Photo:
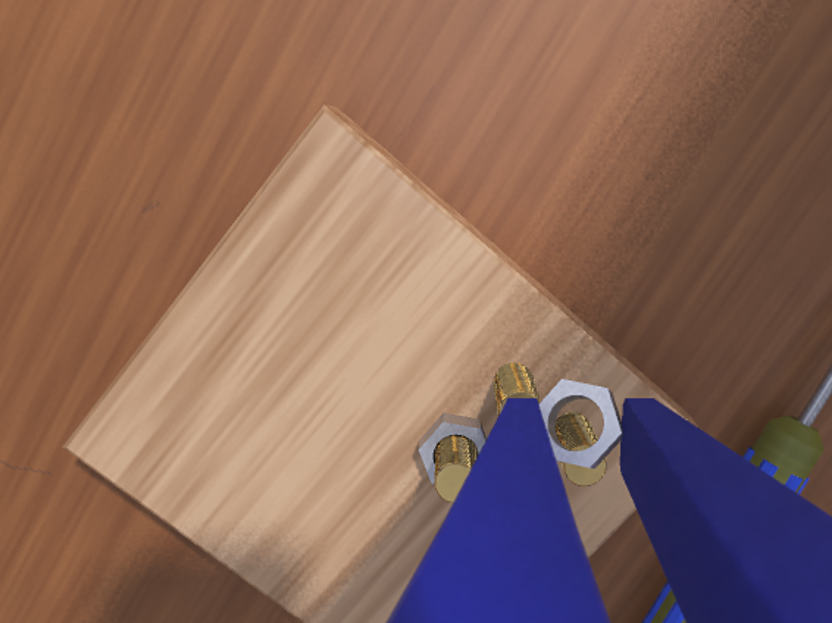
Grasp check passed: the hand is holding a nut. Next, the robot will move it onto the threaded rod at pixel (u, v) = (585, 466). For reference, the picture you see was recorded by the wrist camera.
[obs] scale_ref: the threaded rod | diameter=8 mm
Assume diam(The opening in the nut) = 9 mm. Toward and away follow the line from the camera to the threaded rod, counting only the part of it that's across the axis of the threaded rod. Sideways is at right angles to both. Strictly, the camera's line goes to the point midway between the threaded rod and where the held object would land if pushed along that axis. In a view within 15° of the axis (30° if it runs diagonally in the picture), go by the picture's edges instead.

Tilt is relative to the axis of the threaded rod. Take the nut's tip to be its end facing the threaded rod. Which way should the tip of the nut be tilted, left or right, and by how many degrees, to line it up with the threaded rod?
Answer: Left, 7 degrees
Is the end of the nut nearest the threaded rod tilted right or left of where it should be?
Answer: right
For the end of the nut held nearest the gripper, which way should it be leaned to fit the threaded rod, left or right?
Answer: right
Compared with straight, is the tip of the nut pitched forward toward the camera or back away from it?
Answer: The tip is pitched back away from the camera.
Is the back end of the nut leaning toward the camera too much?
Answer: Yes
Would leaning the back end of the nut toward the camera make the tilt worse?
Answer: Yes
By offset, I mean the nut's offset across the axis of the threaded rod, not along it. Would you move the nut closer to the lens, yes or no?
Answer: No
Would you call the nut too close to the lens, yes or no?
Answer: Yes
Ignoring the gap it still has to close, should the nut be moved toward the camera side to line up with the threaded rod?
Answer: No
